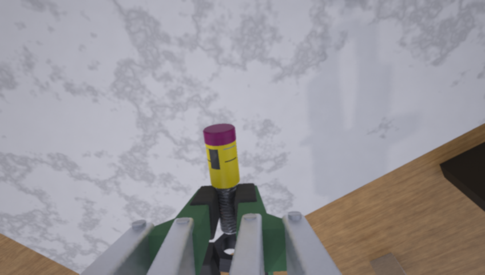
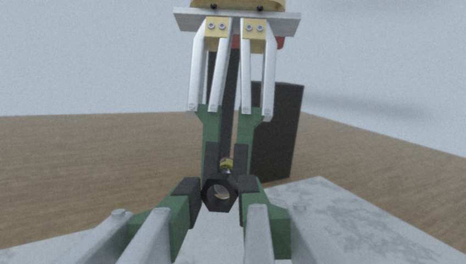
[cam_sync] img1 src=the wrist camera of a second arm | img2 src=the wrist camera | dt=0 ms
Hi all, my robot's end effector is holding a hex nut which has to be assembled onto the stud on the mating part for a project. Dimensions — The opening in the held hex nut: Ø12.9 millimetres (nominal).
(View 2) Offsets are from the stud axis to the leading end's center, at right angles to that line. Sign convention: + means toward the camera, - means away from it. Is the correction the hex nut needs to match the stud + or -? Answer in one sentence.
The correction is -.

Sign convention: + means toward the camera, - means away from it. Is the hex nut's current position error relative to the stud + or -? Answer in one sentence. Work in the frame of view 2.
The error is +.

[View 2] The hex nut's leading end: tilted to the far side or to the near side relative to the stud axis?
Near side

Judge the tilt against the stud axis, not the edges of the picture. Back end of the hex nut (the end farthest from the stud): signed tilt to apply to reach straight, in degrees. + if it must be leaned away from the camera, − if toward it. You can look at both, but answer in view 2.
-6.3°

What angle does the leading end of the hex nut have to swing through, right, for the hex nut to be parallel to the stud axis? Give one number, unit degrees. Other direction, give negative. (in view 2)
-9.1

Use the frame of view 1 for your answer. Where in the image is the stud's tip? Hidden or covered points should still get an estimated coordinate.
(231, 227)

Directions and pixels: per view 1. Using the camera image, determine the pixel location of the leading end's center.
(232, 245)

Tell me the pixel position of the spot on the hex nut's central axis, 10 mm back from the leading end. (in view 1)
(231, 257)

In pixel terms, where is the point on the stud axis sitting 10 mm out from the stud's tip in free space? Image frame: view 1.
(232, 241)

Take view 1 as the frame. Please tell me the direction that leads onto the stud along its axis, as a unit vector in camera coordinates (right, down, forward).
[-0.09, -0.94, -0.33]

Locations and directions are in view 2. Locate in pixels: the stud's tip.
(223, 186)

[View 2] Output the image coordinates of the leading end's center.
(222, 188)

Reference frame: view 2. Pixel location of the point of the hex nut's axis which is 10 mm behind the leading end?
(218, 195)

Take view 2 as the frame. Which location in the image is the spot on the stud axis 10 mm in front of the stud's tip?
(222, 191)

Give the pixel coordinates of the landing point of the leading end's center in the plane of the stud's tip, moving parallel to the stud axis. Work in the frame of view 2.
(223, 183)

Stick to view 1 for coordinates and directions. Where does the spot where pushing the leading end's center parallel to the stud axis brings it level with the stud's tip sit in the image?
(230, 229)
